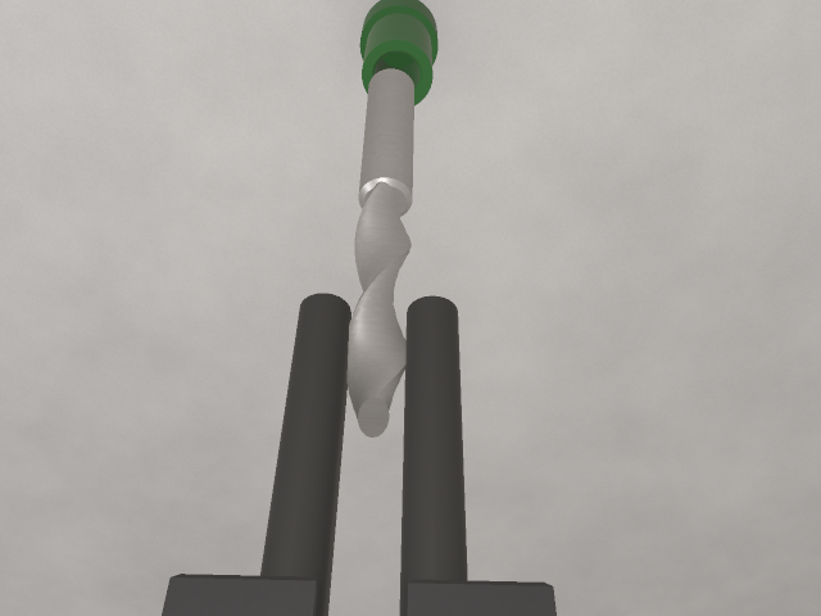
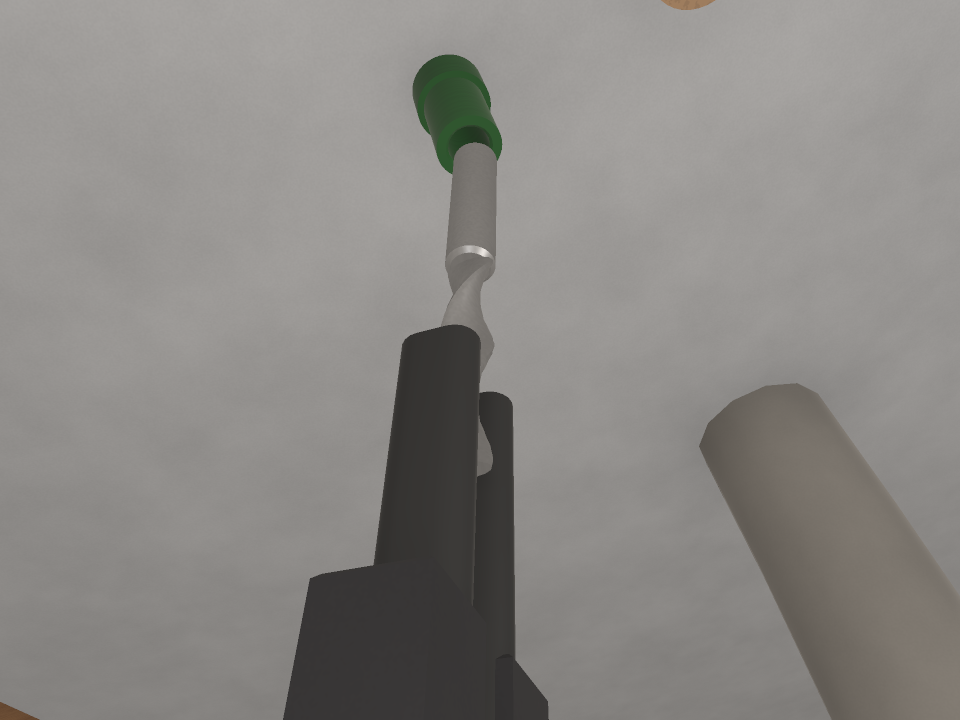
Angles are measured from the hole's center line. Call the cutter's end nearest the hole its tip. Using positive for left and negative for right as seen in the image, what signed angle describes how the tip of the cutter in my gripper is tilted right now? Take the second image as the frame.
-13°
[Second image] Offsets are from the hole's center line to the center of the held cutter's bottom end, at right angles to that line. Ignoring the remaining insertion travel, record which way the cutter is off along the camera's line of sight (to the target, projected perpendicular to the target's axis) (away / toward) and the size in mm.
Toward, 1 mm
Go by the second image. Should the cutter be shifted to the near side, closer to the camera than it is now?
No
